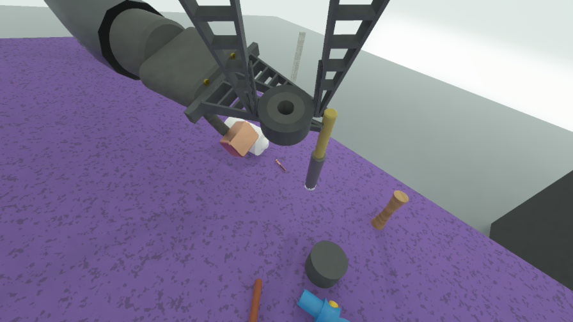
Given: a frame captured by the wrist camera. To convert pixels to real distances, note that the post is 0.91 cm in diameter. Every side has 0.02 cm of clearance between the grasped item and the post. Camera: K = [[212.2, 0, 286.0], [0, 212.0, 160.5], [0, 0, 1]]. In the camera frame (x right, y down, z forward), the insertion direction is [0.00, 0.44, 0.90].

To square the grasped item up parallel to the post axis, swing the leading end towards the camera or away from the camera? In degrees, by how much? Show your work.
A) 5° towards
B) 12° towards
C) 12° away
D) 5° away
Leading end at x=285, y=123
10 mm back along its center line: x=285, y=115
If it were straight, that would be at x=285, y=113
The difference has a component of 1.2 px towards the camera
At about 1.37 px/mm, that's 1.2 / 1.37 = 0.9 mm
Its tail end leans asin(0.9 / 10) = 5° that way, so its leading end points away from the camera
=> A
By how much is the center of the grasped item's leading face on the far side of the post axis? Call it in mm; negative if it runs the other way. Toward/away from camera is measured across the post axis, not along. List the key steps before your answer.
Leading end at x=285, y=123, post at x=331, y=112
Gap along the axis ≈ 4.2 mm
Pushed straight on, it lands at x=285, y=127
Its miss has a component of 21.4 px towards the camera
Scale that way ≈ 1.22 px/mm
Offset = 21.4 / 1.22 = 17.5 mm
=> -17.5
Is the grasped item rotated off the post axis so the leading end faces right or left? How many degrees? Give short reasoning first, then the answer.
Leading end at x=285, y=123
10 mm back along its center line: x=285, y=115
If it were straight, that would be at x=285, y=113
The difference has a component of 0.6 px right
At about 1.69 px/mm, that's 0.6 / 1.69 = 0.4 mm
Its tail end leans asin(0.4 / 10) = 2° that way, so its leading end points left
=> left, 2°
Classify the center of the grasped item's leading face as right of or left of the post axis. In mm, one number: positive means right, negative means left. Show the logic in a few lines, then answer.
Leading end at x=285, y=123, post at x=331, y=112
Gap along the axis ≈ 4.2 mm
Pushed straight on, it lands at x=285, y=127
Its miss has a component of 42.8 px left
Scale that way ≈ 1.51 px/mm
Offset = 42.8 / 1.51 = 28.3 mm
=> -28.3
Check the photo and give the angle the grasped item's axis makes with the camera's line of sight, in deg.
31°
